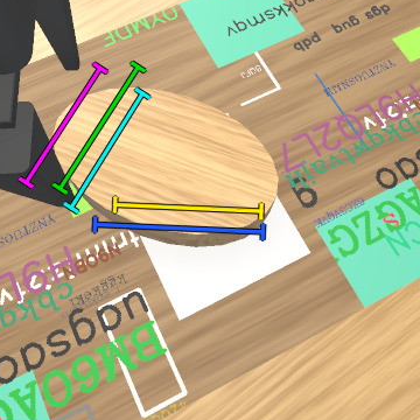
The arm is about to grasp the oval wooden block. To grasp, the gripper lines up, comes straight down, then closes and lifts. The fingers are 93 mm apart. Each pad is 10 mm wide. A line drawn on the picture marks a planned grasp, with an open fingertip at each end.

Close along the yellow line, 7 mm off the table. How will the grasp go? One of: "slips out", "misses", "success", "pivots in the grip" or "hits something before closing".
hits something before closing
